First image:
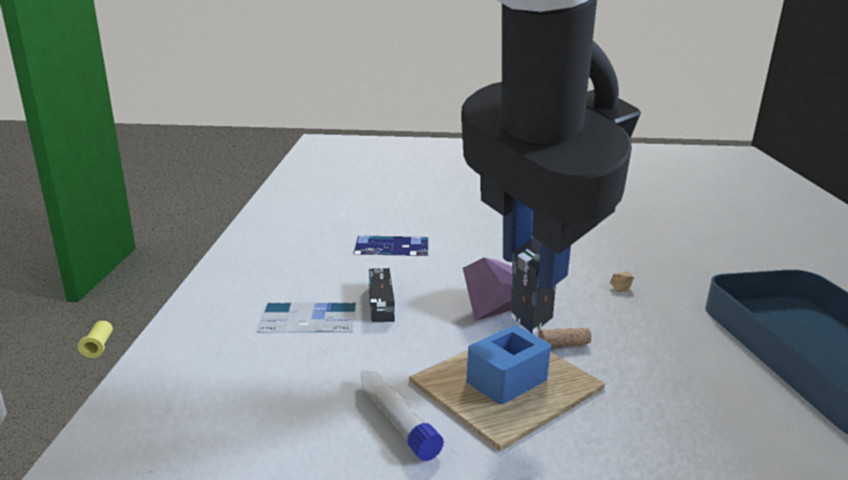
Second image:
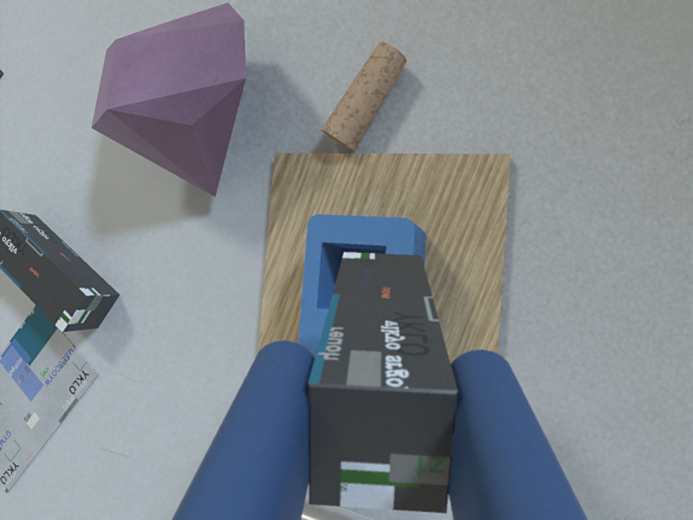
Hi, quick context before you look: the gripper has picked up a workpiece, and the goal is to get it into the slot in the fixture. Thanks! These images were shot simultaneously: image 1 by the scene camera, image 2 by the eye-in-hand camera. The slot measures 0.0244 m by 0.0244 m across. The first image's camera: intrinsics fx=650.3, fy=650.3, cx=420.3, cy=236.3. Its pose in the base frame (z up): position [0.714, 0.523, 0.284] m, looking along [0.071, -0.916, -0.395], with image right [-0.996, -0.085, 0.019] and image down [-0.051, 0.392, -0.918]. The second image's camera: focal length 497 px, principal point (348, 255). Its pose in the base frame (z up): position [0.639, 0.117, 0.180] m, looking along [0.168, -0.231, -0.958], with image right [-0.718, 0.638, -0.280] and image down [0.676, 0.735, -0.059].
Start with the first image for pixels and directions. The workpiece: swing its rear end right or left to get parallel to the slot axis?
right
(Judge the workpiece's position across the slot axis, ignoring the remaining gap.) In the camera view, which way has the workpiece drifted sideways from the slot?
To the right
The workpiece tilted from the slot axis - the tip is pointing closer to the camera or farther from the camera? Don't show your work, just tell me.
farther
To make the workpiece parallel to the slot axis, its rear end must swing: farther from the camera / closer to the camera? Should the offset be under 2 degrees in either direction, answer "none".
farther
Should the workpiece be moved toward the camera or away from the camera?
away from the camera
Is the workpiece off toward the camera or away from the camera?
toward the camera
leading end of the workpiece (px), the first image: (532, 317)
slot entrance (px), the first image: (512, 343)
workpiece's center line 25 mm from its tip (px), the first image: (533, 296)
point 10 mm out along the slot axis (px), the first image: (513, 332)
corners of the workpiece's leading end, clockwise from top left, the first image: (511, 317), (531, 301), (553, 318), (532, 334)
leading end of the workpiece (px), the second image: (381, 289)
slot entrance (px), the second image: (350, 277)
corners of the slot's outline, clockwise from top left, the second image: (321, 242), (386, 245), (381, 314), (316, 308)
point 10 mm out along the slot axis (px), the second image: (342, 277)
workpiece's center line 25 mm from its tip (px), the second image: (380, 325)
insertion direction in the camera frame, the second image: [0.28, 0.06, 0.96]
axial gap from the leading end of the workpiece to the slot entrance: 32.7 mm
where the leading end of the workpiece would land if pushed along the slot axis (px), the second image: (401, 288)
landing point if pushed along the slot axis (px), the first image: (528, 354)
